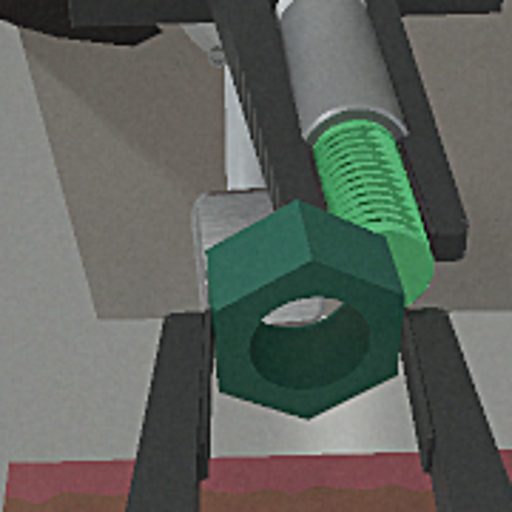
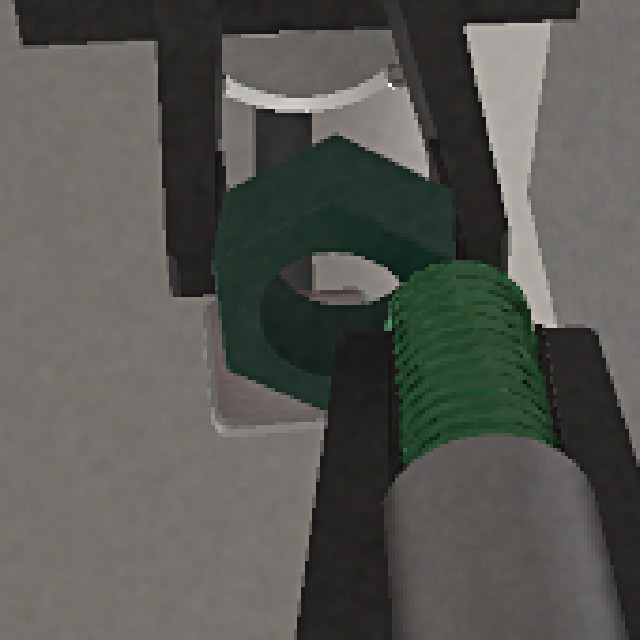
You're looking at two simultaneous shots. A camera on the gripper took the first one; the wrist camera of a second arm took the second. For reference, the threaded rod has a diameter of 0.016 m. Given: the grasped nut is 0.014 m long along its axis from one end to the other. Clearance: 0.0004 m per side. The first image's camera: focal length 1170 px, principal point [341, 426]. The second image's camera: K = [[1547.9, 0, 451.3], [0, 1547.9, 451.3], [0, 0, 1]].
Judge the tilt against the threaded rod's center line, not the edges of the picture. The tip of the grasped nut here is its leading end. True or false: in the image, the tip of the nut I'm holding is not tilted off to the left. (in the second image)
False
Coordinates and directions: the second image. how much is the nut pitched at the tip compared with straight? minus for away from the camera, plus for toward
-4.7°
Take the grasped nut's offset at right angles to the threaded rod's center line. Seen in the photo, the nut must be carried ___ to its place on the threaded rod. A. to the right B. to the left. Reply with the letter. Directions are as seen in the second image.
A
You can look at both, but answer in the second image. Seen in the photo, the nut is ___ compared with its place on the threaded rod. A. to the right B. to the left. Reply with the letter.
B
